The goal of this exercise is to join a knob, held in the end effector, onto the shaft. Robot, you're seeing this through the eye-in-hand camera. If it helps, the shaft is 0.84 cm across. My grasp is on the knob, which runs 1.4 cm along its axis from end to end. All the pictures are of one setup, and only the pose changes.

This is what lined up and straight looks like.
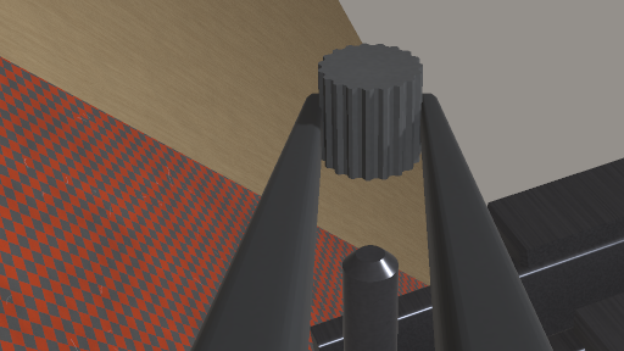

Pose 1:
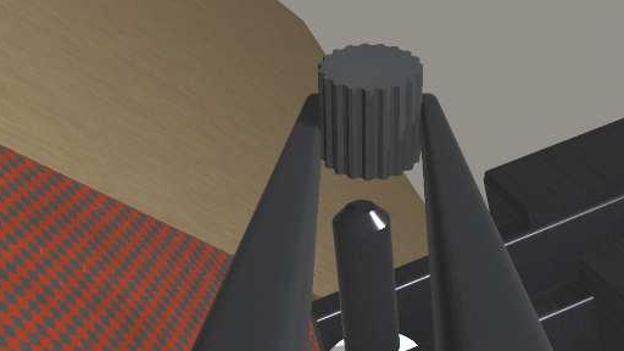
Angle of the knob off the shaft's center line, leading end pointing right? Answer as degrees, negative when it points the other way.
-4
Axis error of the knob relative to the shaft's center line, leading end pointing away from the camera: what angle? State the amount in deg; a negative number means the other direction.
5
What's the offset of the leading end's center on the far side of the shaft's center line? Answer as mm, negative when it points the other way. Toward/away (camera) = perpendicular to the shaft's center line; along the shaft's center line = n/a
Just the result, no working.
1.0

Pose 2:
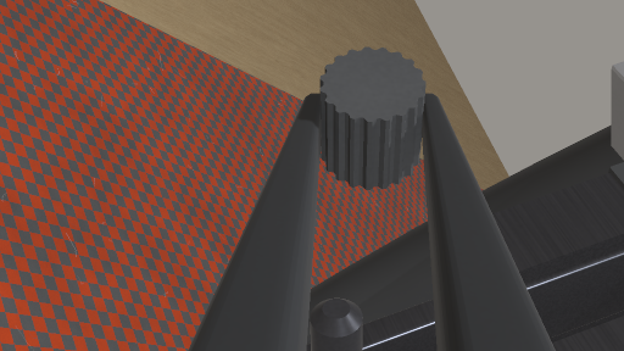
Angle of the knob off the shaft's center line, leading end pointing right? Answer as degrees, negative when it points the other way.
-1
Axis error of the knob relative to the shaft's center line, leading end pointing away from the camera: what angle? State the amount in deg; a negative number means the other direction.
10
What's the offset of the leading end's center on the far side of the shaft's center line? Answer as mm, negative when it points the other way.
1.3

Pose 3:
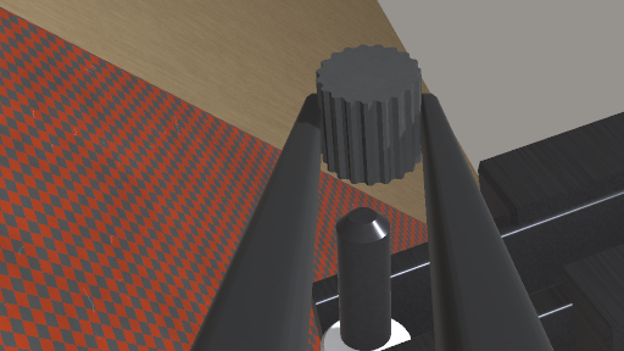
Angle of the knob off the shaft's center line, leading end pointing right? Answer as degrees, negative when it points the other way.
1
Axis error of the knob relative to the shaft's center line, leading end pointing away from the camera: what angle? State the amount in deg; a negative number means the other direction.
4
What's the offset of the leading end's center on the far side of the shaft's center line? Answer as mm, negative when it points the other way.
-5.9

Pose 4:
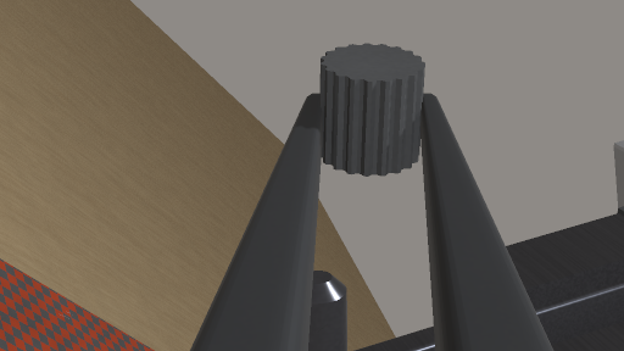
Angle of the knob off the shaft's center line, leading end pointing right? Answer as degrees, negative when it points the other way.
-2
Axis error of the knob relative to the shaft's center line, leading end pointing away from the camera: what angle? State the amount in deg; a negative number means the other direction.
7
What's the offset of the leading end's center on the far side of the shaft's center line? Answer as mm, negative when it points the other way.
6.4

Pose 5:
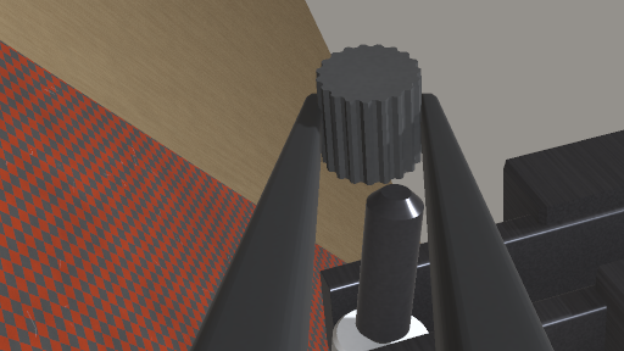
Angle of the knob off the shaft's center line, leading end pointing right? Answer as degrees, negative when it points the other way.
6
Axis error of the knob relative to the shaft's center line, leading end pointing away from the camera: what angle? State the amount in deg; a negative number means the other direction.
8
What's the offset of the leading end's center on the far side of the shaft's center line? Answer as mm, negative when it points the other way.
0.7

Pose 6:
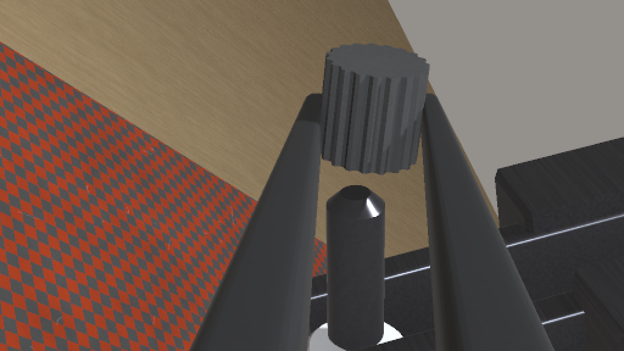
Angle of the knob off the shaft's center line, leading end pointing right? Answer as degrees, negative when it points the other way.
-6
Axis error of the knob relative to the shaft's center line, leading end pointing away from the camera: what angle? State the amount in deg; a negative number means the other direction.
-4
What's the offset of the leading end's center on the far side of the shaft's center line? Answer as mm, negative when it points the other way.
1.8

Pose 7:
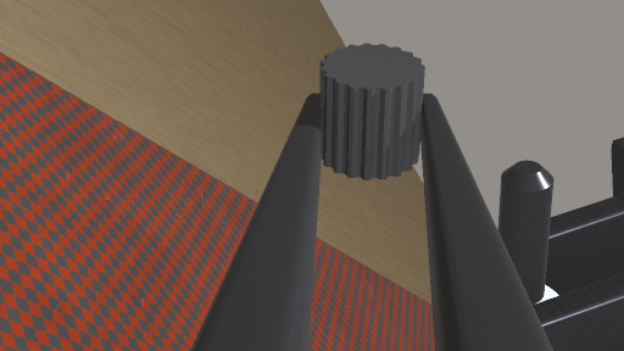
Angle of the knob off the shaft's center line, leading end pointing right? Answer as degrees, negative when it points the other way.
-2
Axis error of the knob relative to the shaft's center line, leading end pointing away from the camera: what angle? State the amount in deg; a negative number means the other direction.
2
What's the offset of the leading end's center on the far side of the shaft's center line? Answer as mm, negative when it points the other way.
-19.8
